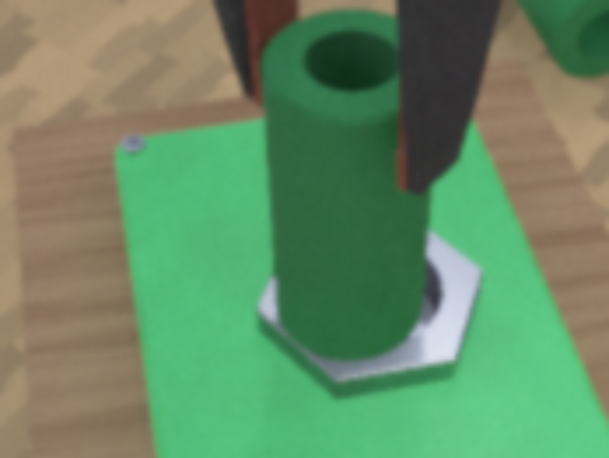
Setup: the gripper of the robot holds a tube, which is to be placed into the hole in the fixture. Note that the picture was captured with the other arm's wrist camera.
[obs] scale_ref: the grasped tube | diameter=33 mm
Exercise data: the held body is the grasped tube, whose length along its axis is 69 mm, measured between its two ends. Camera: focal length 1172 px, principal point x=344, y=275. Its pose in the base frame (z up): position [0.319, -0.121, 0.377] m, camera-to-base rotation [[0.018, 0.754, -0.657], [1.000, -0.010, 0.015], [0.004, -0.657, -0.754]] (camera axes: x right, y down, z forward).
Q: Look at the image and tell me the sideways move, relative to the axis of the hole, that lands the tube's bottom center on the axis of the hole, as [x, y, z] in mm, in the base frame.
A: [-6.0, 5.3, 0.0]
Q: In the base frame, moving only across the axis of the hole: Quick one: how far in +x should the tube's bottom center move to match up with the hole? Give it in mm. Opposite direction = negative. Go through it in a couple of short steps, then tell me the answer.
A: Move right ≈ 5.0 mm, along [0.04, 1.00, 0.00]
Move away from the camera ≈ 6.3 mm, along [-1.00, 0.04, 0.00]
x: 5.0 × 0.04 + 6.3 × -1.0 = -6.1 mm
Final answer: -6.1
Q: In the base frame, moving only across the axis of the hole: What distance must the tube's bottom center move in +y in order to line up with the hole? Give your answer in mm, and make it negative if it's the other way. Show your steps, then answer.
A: Move right ≈ 5.0 mm, along [0.04, 1.00, 0.00]
Move away from the camera ≈ 6.3 mm, along [-1.00, 0.04, 0.00]
y: 5.0 × 1.0 + 6.3 × 0.04 = 5.3 mm
Final answer: +5.3
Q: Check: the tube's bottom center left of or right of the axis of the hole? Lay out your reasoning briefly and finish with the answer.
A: Bottom at x=349, y=303, hole at x=371, y=288
Gap along the axis ≈ 2.2 mm
Pushed straight in, it lands at x=349, y=309
Its miss has a component of 21.9 px left
Scale that way ≈ 4.39 px/mm
Offset = 21.9 / 4.39 = 5.0 mm
Final answer: left
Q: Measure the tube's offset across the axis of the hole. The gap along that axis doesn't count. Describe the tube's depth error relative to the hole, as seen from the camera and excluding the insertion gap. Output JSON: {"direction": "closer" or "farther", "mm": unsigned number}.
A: {"direction": "closer", "mm": 6.3}
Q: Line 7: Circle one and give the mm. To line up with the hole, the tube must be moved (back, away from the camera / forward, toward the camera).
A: Back, away from the camera, 6.3 mm
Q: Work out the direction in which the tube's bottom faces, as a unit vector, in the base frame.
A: [0.00, 0.00, -1.00]
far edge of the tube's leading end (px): x=350, y=249
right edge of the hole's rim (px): x=443, y=290
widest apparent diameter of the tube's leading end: 146 px
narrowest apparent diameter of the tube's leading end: 112 px
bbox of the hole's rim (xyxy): [299, 236, 443, 345]
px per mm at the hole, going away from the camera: 3.3
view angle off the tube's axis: 40 degrees
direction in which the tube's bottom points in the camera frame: [0.00, 0.66, 0.75]
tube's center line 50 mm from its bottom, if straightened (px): x=351, y=137
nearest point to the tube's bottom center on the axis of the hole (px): x=371, y=282
